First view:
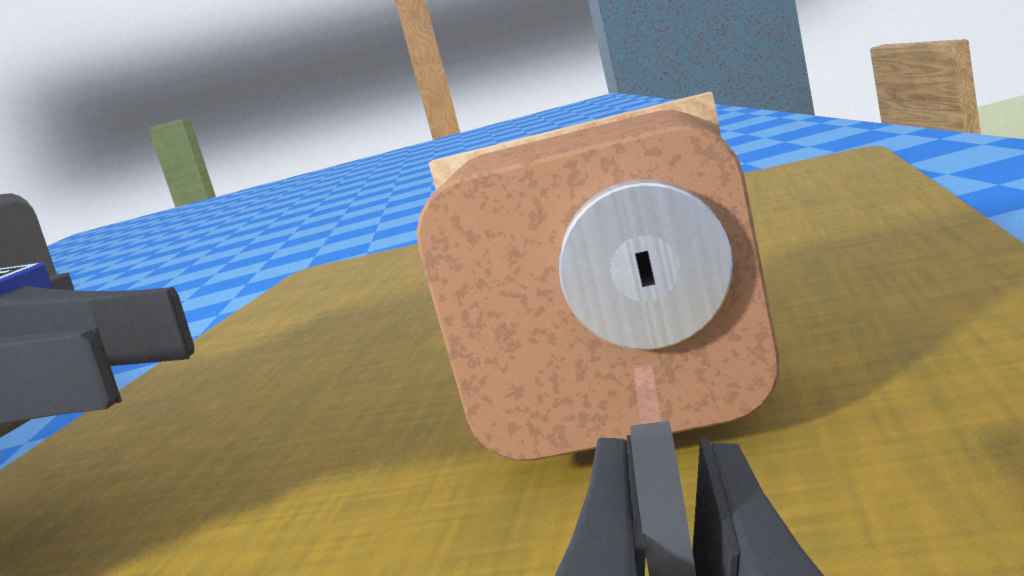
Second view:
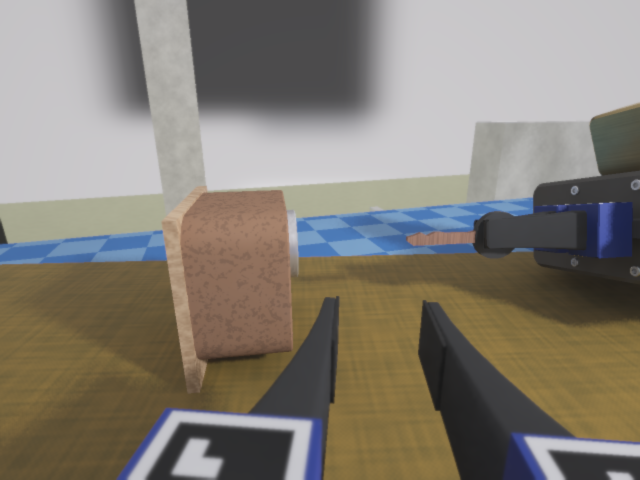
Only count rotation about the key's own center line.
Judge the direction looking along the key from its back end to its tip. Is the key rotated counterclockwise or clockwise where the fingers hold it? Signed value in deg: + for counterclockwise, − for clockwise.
+11

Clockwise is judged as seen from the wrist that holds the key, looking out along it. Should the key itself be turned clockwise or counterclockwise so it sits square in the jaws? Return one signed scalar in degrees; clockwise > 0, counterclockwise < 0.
+11

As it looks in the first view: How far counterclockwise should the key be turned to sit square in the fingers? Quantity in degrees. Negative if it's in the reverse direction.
-11

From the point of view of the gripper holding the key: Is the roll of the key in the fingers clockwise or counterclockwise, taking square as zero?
counterclockwise
